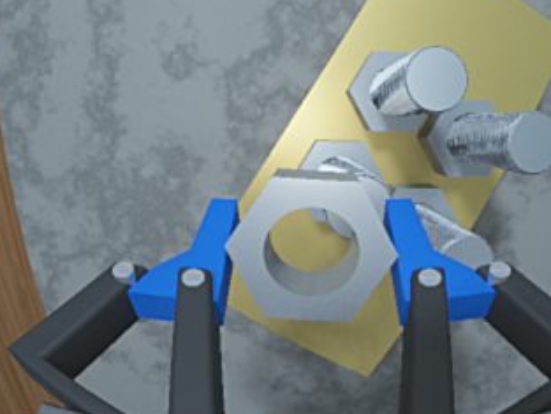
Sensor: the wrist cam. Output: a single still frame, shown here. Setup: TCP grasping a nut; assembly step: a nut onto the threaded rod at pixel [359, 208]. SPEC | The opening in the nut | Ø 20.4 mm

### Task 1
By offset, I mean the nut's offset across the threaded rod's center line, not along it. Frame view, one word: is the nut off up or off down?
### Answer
down
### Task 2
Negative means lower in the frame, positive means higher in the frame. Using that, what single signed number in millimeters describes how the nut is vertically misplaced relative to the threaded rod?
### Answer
-3.5 mm
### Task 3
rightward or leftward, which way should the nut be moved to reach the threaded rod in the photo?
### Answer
rightward
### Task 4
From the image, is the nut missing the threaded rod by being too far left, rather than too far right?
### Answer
Yes
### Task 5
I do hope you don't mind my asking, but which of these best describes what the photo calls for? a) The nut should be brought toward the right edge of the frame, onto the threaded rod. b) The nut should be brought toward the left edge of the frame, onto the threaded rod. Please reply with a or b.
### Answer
a
